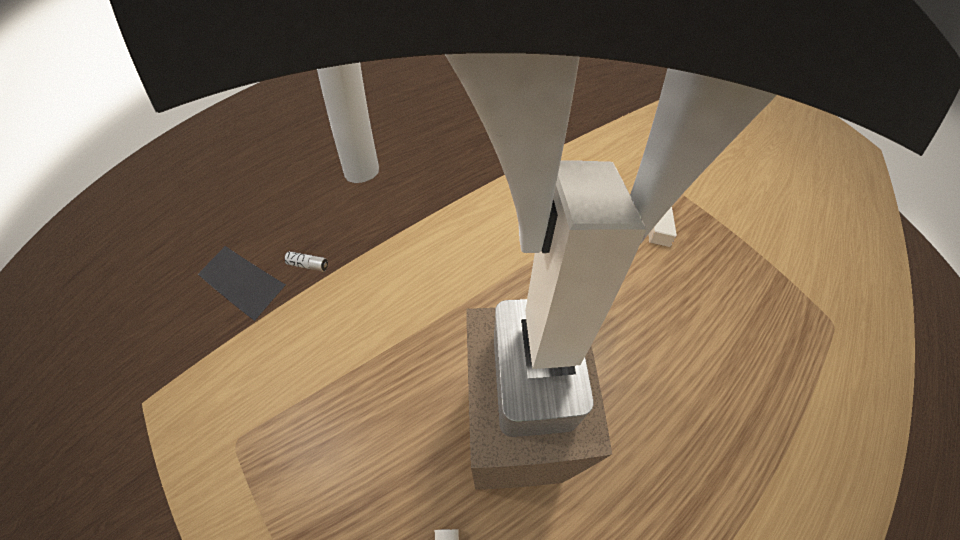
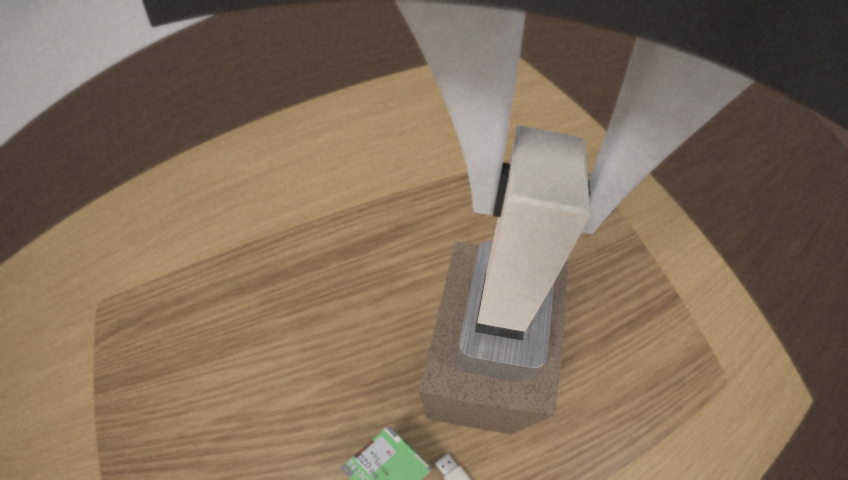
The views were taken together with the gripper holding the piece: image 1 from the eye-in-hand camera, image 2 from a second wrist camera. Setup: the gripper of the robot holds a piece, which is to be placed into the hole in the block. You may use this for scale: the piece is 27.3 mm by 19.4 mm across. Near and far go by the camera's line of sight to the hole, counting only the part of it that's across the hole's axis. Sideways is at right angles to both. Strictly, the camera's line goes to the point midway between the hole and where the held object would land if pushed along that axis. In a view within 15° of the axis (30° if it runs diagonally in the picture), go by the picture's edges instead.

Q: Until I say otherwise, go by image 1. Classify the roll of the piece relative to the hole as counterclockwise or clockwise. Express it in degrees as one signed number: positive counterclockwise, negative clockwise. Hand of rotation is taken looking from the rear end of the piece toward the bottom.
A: 0

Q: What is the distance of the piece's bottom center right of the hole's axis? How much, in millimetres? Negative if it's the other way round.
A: 0.5
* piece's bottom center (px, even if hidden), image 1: [551, 338]
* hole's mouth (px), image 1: [547, 346]
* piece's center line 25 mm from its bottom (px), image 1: [562, 304]
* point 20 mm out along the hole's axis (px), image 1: [555, 322]
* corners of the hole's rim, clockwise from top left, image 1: [520, 319], [565, 316], [576, 374], [527, 378]
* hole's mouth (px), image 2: [503, 305]
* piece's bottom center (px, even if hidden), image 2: [505, 297]
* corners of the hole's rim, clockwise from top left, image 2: [485, 273], [530, 281], [523, 340], [474, 332]
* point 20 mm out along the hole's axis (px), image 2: [511, 284]
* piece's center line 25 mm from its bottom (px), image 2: [516, 268]
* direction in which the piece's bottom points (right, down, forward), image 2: [0.01, 0.55, 0.84]
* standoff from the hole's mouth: 7.4 mm
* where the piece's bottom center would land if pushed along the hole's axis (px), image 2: [502, 305]
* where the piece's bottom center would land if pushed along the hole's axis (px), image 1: [548, 346]
